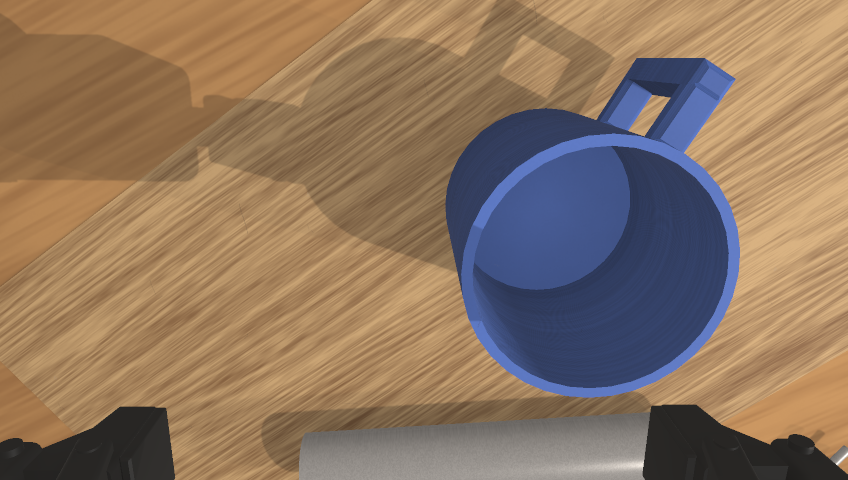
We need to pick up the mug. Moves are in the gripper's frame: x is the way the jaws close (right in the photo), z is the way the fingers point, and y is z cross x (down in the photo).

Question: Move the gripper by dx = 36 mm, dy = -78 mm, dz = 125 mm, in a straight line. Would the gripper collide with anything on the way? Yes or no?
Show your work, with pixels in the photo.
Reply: Path of the gripper's tip: [410, 441] to [504, 76]
Height above the table: 148 mm to 22 mm
After 74 mm, a finger hits the mug at [706, 189].
Answer: Yes
